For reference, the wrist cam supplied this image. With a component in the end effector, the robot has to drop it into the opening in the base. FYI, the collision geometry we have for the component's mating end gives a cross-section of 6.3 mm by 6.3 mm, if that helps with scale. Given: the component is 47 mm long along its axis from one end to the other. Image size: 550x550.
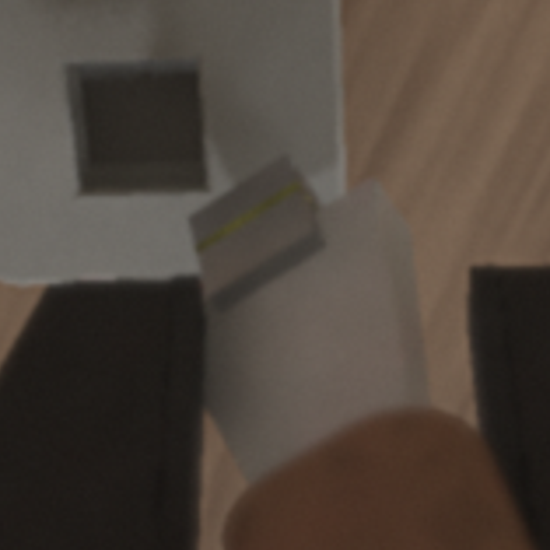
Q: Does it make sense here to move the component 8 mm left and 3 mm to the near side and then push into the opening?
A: Not yet. Tilt the component's back end 13 deg left and 8 deg to the near side, pivoting on its tip. Twist it 30 deg clockwise, as seen from its back end. Then make that move, and push it straight in.
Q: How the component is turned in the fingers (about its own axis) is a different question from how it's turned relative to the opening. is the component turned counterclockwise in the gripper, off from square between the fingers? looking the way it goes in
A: yes
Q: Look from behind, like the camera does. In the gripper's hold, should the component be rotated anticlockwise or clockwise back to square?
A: It should be rotated clockwise by 29 degrees.
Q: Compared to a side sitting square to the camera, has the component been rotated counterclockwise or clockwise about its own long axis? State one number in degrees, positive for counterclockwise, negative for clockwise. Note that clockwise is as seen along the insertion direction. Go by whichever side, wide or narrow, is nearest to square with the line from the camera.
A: 17
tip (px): (267, 223)
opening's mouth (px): (136, 127)
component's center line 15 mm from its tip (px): (320, 389)
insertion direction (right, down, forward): [-0.02, -0.49, 0.87]
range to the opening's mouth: 8.8 cm
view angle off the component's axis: 32 deg
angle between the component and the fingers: 14 deg
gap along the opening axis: 4 mm
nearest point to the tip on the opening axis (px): (130, 147)
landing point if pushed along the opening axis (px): (268, 201)
